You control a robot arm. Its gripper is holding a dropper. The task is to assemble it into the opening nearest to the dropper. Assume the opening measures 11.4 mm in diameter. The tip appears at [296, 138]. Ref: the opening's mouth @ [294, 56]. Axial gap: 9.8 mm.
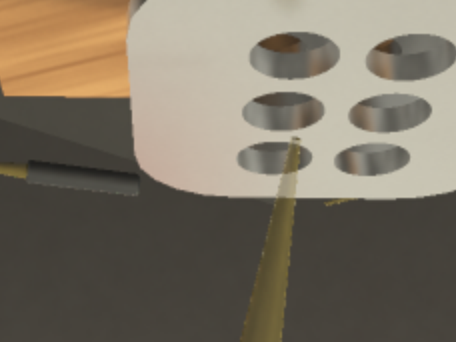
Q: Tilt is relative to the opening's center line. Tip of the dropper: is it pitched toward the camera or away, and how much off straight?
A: Toward, 12°
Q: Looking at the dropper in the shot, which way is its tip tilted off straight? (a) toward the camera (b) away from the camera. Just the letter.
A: a
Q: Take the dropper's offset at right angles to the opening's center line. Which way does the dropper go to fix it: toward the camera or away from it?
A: Toward the camera, 3.3 mm.
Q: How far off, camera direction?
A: 3.3 mm too far from the camera.
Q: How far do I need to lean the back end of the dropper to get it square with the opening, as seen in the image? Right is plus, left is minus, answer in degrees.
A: 11°
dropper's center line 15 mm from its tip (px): [275, 256]
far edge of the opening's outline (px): [295, 79]
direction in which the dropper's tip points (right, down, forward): [0.18, -0.97, 0.18]
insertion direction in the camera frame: [0.00, -0.91, 0.40]
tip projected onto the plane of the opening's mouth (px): [293, 70]
